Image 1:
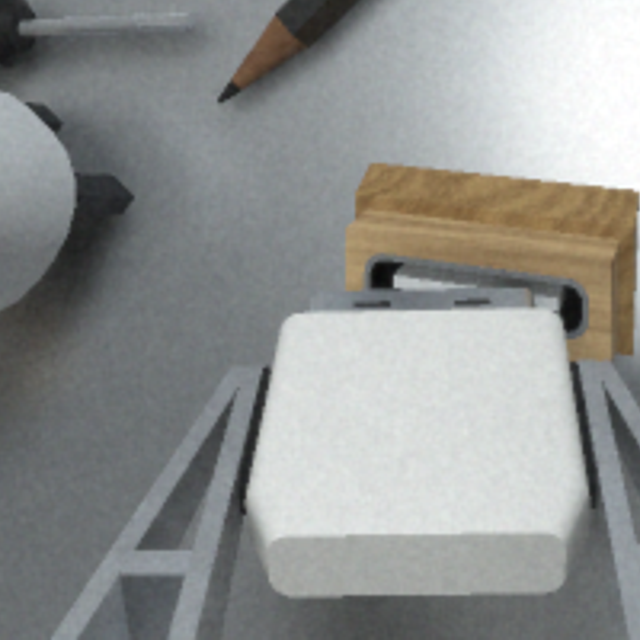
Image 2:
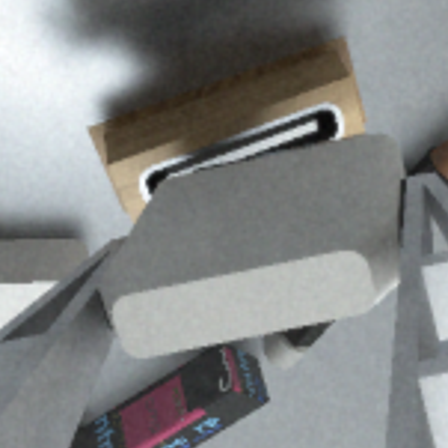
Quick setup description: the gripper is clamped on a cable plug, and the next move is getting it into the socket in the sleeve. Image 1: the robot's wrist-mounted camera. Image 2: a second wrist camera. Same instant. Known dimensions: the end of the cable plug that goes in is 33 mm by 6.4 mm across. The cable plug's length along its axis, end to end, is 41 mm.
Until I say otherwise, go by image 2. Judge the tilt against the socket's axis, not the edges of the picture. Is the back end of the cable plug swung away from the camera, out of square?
No
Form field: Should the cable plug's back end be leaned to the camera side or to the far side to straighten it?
The back end should be leaned 18° to the far side.
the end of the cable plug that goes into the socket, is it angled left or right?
right
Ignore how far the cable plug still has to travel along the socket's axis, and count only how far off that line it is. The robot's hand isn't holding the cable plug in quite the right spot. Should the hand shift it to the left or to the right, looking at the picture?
It should shift it to the left.
